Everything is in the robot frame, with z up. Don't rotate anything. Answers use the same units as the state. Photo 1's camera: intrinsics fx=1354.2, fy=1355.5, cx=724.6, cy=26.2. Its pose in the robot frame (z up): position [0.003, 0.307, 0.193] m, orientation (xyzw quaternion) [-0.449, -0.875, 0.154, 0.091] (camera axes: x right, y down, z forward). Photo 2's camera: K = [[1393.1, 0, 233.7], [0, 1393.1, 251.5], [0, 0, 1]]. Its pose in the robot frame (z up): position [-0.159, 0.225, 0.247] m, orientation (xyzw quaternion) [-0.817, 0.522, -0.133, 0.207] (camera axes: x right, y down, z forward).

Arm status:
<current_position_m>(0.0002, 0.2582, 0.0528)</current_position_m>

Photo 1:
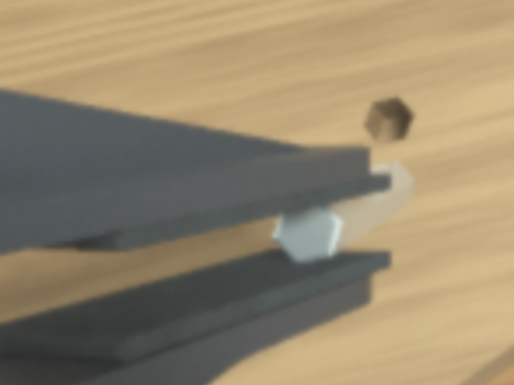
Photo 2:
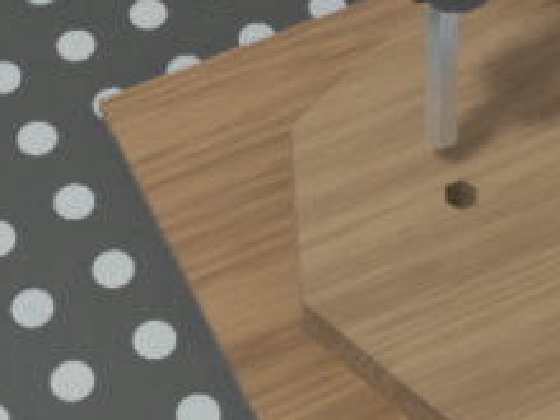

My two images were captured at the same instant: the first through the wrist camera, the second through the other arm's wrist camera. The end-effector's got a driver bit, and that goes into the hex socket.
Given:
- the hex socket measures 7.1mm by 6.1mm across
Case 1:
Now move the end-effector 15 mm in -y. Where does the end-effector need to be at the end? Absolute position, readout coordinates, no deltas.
(0.0002, 0.2432, 0.0528)
